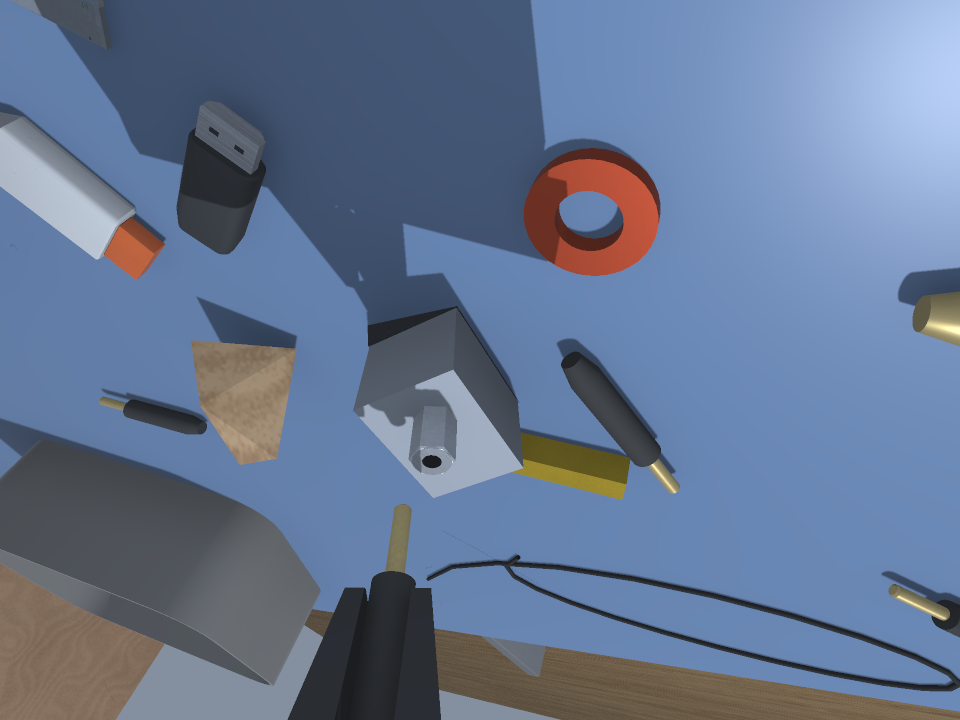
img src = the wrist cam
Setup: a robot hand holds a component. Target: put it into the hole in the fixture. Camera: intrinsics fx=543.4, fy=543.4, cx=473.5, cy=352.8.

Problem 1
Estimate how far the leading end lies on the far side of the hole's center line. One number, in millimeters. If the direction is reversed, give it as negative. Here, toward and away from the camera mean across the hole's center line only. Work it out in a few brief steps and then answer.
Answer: Leading end at [403, 507], hole at [431, 461]
Gap along the axis ≈ 6.2 mm
Pushed straight in, it lands at [406, 485]
Its miss has a component of 26.3 px away from the camera
Scale that way ≈ 2.81 px/mm
Offset = 26.3 / 2.81 = 9.4 mm
So: 9.4
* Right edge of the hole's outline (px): [441, 462]
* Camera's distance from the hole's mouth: 12.6 cm
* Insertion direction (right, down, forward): [0.00, -0.62, 0.79]
